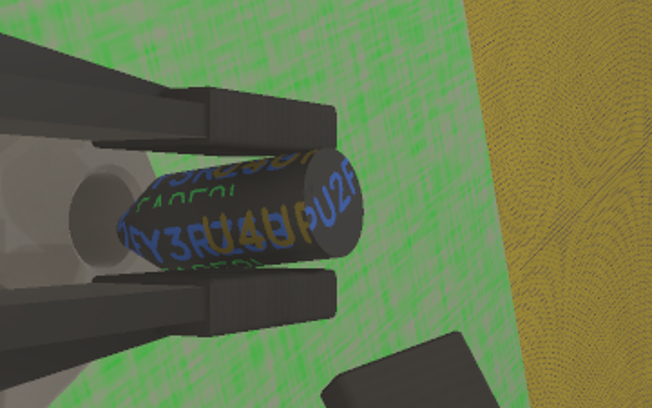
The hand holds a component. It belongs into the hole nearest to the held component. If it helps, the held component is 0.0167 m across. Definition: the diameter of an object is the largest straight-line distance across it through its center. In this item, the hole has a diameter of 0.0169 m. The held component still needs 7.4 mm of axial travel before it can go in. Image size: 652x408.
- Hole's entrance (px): (109, 220)
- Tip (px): (128, 231)
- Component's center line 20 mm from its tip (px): (223, 217)
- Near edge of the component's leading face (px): (116, 231)
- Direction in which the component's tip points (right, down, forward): [-0.85, 0.11, 0.51]
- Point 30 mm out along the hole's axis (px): (248, 221)
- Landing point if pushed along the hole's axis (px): (96, 230)
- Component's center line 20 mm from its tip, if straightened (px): (223, 232)
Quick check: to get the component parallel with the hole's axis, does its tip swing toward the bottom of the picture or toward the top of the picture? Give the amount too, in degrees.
7° up
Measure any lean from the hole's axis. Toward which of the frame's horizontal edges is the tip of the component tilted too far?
Toward the bottom edge
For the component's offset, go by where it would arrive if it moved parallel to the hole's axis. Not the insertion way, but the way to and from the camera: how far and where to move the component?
3 mm farther from the camera
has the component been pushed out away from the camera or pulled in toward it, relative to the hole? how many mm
pulled in toward the camera, 3 mm
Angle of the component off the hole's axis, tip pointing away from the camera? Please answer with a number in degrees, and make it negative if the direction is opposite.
-1
